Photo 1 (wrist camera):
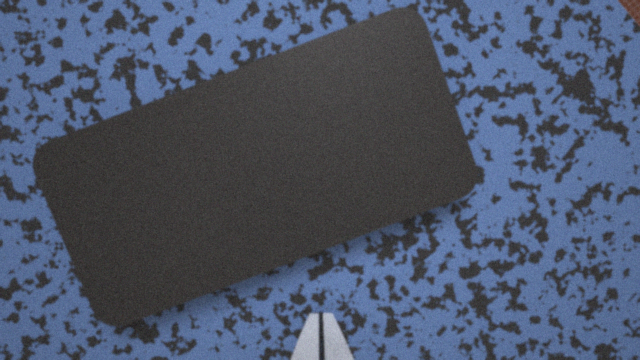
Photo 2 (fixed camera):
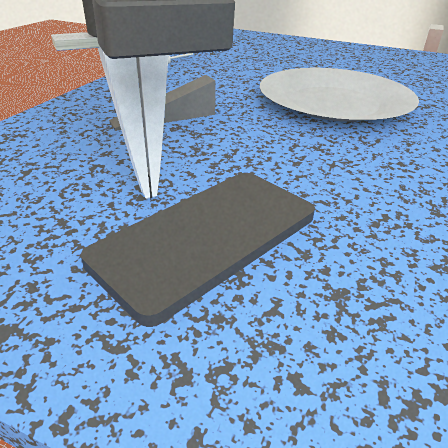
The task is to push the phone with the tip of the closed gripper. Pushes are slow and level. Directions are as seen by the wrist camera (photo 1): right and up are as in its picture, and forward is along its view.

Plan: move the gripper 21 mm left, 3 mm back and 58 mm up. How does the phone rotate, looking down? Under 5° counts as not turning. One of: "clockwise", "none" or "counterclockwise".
none
